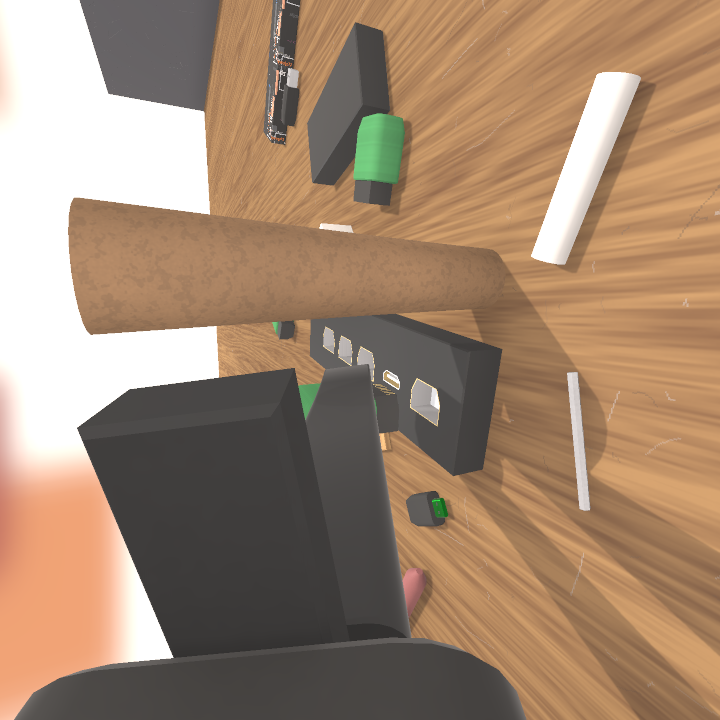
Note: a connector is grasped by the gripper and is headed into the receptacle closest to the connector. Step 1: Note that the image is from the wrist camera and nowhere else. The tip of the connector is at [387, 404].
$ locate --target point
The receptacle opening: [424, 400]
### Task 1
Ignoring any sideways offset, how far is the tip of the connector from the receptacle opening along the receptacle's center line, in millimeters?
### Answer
18 mm
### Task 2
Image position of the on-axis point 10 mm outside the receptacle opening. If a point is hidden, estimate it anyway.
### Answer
[404, 402]
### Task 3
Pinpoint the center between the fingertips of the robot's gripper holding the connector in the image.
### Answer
[352, 402]
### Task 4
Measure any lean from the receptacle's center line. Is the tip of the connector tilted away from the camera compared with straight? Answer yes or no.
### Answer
no
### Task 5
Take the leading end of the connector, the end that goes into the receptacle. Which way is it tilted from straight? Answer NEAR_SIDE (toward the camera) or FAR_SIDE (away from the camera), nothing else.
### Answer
NEAR_SIDE
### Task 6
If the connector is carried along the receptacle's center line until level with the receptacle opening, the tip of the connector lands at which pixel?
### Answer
[424, 400]
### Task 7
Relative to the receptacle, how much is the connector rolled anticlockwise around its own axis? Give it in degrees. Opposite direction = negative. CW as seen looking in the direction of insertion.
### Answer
+1
